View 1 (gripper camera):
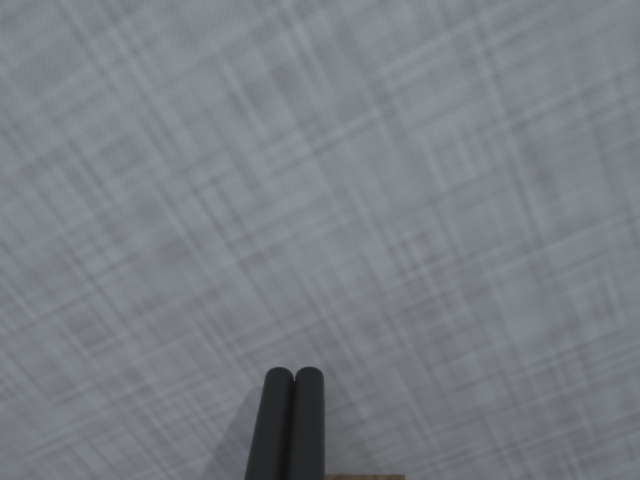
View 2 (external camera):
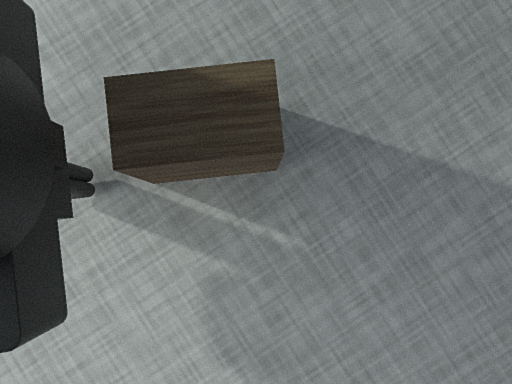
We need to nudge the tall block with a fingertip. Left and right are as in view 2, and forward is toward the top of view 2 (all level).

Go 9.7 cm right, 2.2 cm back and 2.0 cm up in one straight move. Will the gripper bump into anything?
Yes
